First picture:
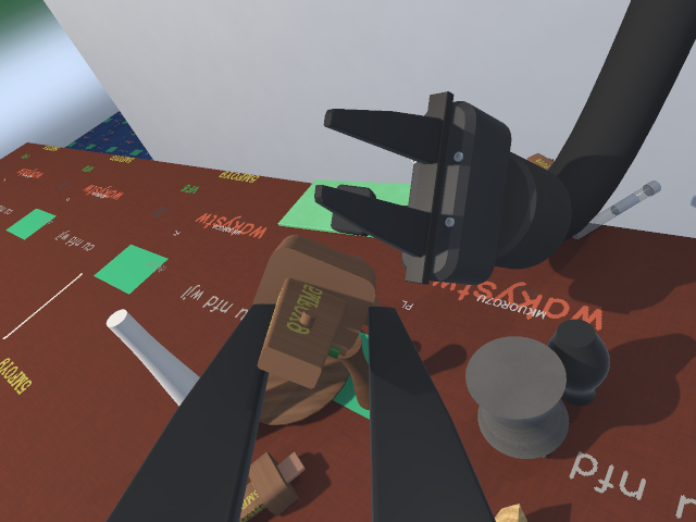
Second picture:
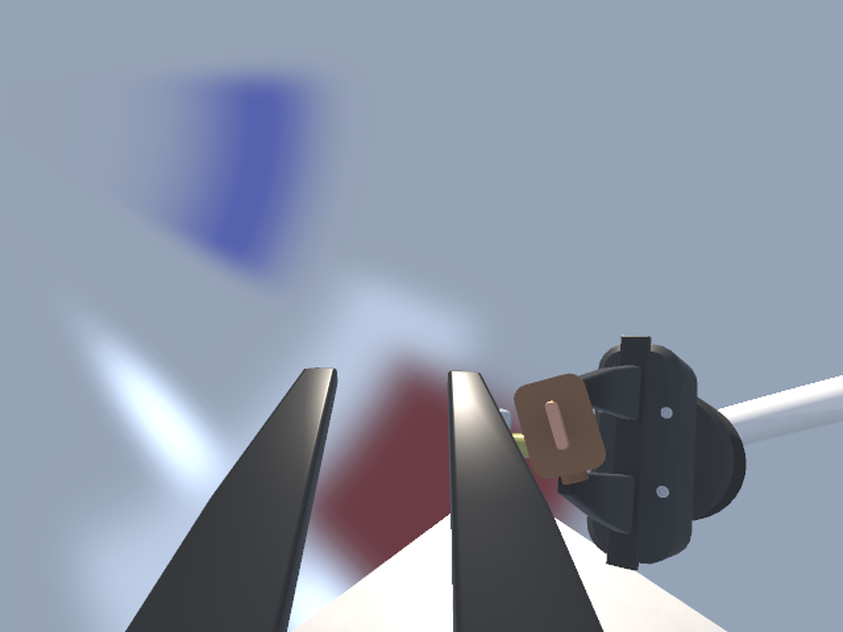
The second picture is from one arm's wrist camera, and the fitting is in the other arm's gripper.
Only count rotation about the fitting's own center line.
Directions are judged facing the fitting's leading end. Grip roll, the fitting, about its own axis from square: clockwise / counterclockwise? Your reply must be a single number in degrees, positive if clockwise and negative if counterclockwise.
-21.3
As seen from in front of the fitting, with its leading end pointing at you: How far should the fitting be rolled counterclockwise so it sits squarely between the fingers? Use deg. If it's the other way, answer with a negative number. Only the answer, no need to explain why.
-21.3
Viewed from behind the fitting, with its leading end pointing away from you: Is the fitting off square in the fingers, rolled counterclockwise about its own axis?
No
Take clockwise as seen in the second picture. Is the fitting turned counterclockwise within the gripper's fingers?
Yes
